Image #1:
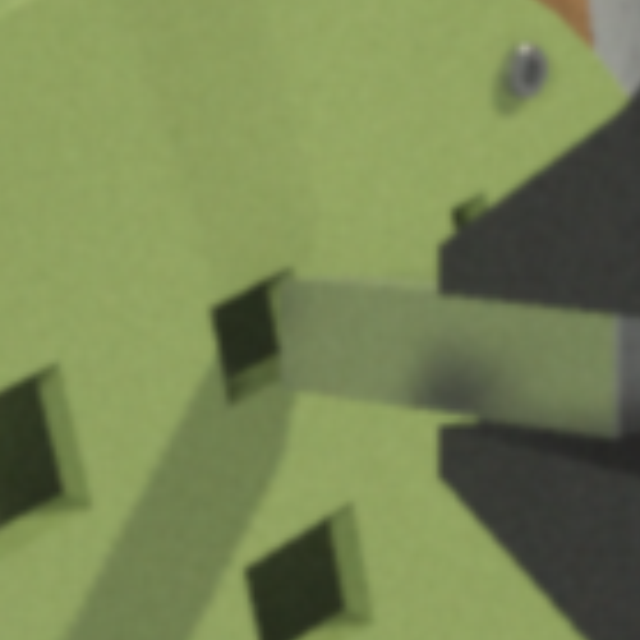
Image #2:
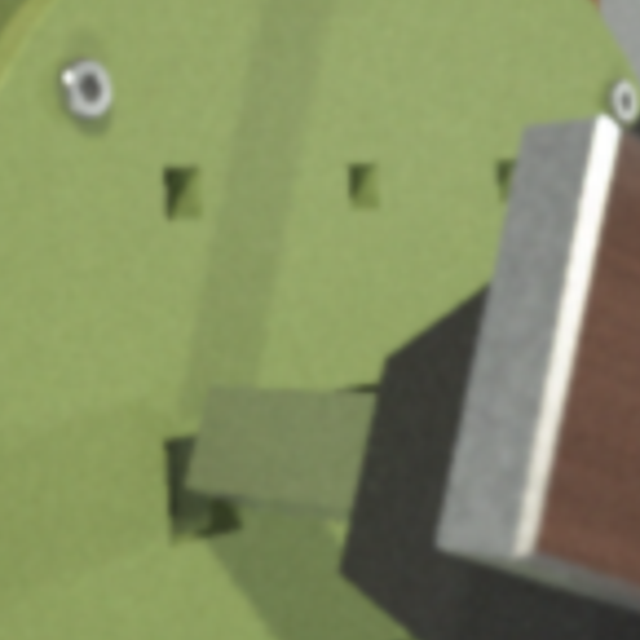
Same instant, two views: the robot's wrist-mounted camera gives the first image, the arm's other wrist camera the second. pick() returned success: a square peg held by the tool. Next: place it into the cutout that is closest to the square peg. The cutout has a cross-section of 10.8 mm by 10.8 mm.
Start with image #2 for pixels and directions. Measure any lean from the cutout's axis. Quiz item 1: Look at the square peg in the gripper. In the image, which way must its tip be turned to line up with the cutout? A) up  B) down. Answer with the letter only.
B

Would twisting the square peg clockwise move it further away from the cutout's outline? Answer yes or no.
Yes

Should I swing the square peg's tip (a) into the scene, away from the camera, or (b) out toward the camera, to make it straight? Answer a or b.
b

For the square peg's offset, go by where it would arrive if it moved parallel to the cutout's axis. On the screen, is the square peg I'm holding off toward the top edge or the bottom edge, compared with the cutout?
top
